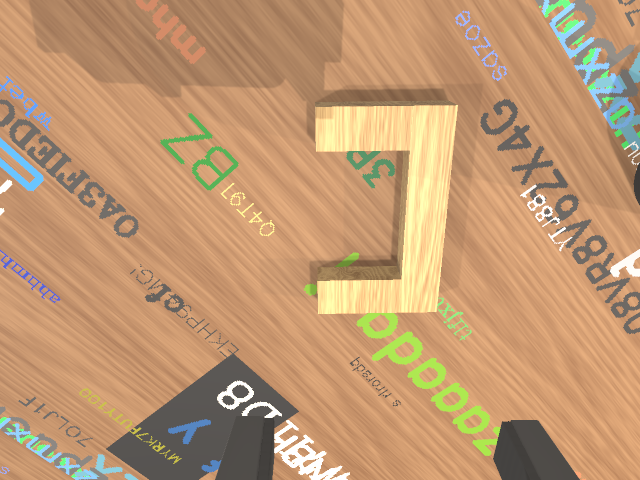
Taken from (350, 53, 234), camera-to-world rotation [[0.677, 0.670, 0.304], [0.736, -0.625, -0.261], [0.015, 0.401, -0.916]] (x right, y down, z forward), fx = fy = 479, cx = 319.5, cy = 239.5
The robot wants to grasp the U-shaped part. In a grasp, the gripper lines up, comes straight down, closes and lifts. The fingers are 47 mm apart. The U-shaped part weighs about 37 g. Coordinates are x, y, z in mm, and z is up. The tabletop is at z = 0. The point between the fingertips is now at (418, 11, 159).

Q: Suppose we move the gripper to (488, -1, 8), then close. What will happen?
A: A finger hits the U-shaped part on the way in.
